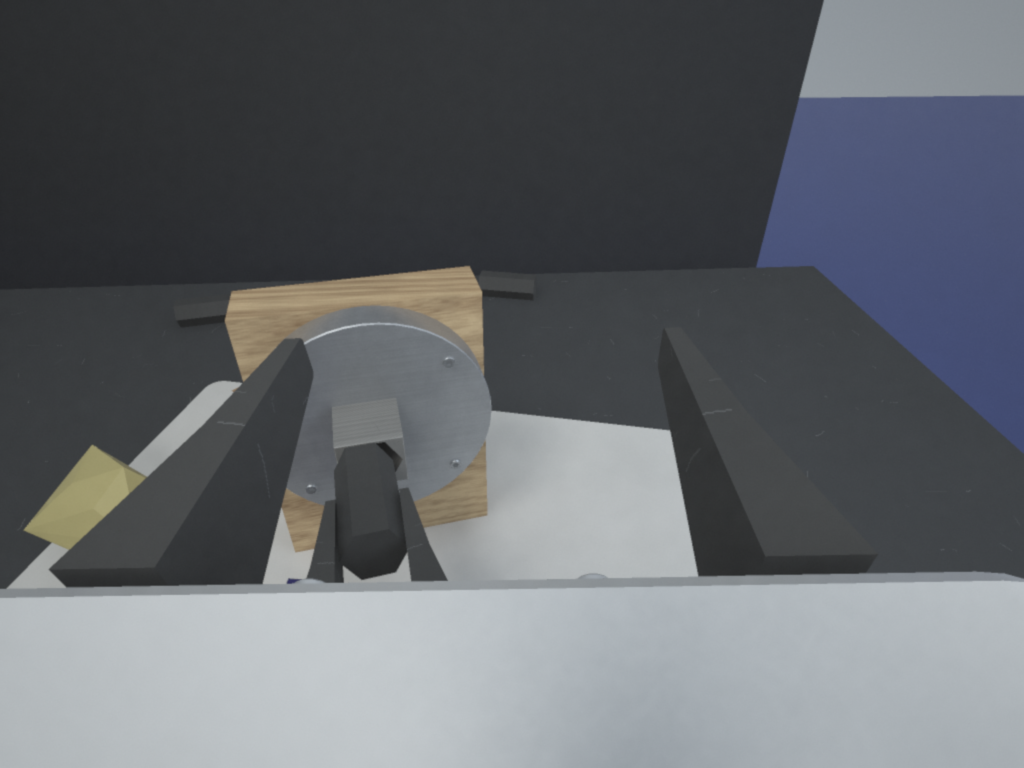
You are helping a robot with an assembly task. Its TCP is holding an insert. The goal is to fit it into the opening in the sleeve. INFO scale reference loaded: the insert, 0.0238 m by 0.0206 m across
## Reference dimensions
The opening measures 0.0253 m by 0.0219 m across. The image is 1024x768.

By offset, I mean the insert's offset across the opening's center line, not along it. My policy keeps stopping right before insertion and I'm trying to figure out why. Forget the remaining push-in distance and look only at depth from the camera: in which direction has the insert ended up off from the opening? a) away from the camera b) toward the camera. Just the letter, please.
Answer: b
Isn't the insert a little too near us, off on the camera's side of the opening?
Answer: Yes
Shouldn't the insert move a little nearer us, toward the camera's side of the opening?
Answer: No
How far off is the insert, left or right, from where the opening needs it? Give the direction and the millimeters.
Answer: 4 mm left
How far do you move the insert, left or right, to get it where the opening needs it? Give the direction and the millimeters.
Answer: 4 mm right
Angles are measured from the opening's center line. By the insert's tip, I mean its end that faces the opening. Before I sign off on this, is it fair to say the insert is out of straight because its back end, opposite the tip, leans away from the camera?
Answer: No
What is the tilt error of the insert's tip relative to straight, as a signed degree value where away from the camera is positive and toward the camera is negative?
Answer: +5°
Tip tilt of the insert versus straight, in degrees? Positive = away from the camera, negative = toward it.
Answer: +5°
